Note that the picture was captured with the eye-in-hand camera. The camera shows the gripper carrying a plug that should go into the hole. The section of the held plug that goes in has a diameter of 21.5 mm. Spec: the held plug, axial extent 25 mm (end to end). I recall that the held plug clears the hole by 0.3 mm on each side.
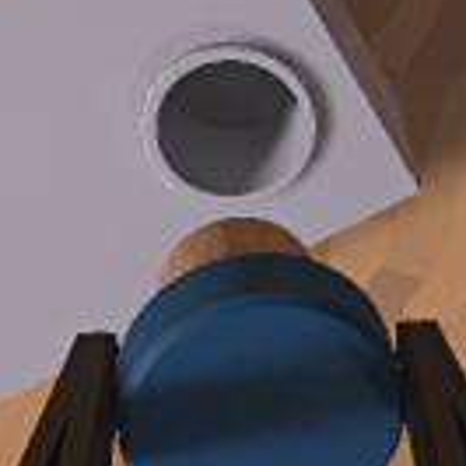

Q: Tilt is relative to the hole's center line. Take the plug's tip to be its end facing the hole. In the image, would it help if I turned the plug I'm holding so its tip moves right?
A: Yes
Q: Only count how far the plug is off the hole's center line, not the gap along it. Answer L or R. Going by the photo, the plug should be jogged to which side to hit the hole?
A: L
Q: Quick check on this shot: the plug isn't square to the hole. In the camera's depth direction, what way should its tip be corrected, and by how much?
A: Away from the camera, 3°
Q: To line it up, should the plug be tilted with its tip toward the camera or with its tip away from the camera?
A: Tilt it 3° with its tip away from the camera.
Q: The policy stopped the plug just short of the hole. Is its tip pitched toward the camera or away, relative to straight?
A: Its tip is pitched toward the camera.
